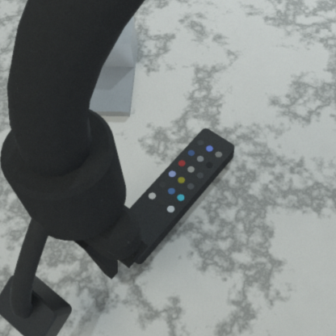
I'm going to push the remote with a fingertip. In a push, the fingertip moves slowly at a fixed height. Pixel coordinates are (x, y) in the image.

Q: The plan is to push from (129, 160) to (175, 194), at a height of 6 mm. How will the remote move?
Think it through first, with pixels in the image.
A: In the image, it goes mostly right.
The center of mass is at (174, 192).
The push's line passes through the center of mass.
Pushing right, through the center of mass, slides it with almost no turn.
Answer: It slides along with almost no turn.
